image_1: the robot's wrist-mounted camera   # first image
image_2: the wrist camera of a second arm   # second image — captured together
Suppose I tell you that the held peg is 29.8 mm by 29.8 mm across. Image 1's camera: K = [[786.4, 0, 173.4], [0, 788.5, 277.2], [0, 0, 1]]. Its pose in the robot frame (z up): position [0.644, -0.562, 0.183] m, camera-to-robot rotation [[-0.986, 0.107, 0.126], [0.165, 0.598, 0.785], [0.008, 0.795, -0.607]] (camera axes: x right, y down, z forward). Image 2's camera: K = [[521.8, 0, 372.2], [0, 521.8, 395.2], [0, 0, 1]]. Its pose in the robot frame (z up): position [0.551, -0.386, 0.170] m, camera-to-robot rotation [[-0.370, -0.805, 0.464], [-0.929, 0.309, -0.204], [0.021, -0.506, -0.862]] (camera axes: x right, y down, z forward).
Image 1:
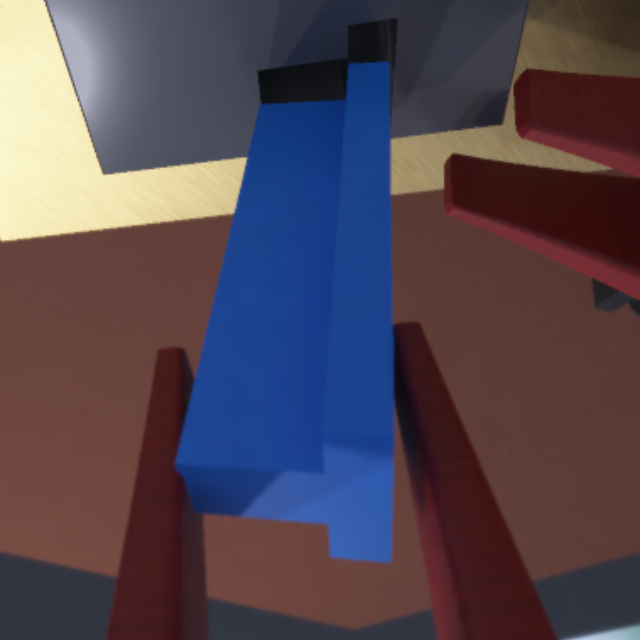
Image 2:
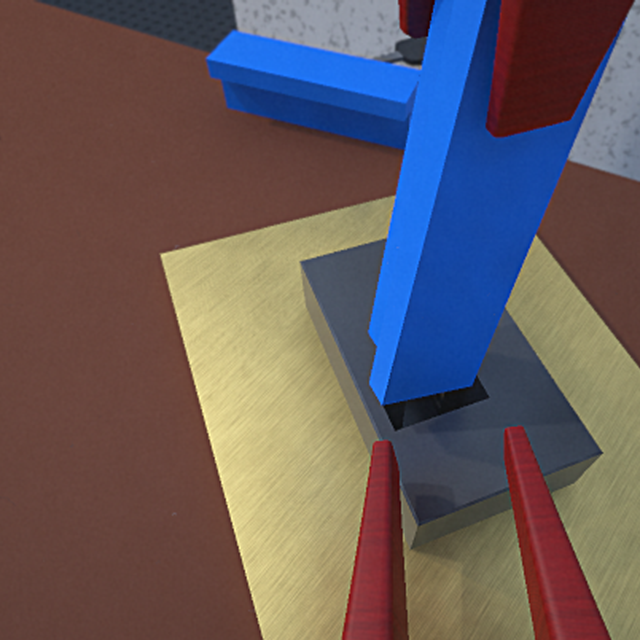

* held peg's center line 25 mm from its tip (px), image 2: (425, 292)
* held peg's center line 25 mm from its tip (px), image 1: (317, 182)

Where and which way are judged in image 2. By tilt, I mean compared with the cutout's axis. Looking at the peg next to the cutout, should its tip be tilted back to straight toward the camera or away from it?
Its tip should be tilted back away from the camera.

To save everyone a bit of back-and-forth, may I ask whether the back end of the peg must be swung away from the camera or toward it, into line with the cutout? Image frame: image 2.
Toward
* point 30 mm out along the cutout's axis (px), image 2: (433, 311)
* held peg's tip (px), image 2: (405, 360)
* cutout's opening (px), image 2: (421, 372)
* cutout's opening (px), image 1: (326, 84)
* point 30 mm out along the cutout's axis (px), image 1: (343, 174)

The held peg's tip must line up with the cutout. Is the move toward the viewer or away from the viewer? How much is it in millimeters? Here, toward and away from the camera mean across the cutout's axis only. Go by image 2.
away, 1.6 mm
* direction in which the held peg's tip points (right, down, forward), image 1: [0.20, -0.65, 0.73]
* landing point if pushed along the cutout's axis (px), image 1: (320, 103)

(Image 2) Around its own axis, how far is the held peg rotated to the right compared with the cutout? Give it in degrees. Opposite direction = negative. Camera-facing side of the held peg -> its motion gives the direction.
1
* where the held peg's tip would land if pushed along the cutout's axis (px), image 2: (403, 374)

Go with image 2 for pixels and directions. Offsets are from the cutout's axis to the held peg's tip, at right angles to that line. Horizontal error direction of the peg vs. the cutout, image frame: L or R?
L

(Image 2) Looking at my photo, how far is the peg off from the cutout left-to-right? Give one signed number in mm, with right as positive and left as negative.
-5.4 mm
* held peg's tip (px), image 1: (324, 123)

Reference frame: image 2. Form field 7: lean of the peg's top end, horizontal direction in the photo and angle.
Right, 6°

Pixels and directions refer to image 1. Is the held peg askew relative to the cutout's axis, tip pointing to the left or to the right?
right

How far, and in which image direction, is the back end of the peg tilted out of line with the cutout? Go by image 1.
8° to the left
